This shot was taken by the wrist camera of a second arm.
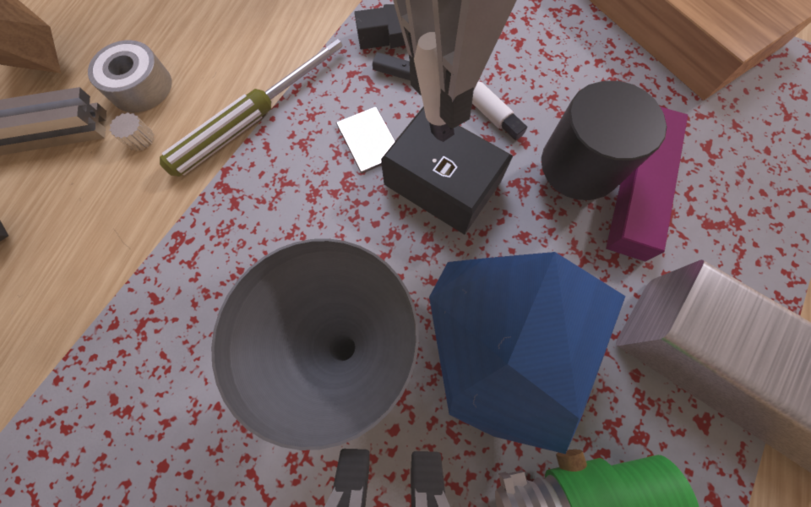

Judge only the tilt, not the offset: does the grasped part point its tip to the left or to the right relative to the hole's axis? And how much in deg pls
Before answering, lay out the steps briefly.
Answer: Tip at [443, 133]
30 mm back along its center line: [435, 78]
If it were straight, that would be at [451, 79]
The difference has a component of 15.8 px to the left
At about 2.9 px/mm, that's 15.8 / 2.9 = 5.4 mm
Its top leans asin(5.4 / 30) = 10° that way, so its tip points to the right
Answer: 10° right

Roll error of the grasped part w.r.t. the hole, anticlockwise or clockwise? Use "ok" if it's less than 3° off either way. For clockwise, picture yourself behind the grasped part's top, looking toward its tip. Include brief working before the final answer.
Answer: Across its tip, its midline runs from [436, 138] to [451, 127]
Matched to the hole, that would run from [438, 140] to [449, 126]
So it's rolled about 22° clockwise
Answer: Clockwise

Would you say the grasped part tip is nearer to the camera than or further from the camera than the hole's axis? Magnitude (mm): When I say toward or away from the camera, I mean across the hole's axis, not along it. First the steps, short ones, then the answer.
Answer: Tip at [443, 133], hole at [445, 167]
Gap along the axis ≈ 28.0 mm
Pushed straight in, it lands at [439, 168]
Its miss has a component of 1.5 px nearer to the camera
Scale that way ≈ 1.8 px/mm
Offset = 1.5 / 1.8 = 0.8 mm
Answer: 0.8 mm nearer

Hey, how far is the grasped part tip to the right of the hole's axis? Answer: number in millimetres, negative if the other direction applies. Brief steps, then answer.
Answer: Tip at [443, 133], hole at [445, 167]
Gap along the axis ≈ 28.0 mm
Pushed straight in, it lands at [439, 168]
Its miss has a component of 6.6 px to the left
Scale that way ≈ 2.05 px/mm
Offset = 6.6 / 2.05 = 3.2 mm
Answer: -3.2
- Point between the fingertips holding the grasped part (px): [439, 101]
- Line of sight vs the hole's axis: 31°
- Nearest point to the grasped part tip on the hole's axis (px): [451, 132]
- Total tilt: 10°
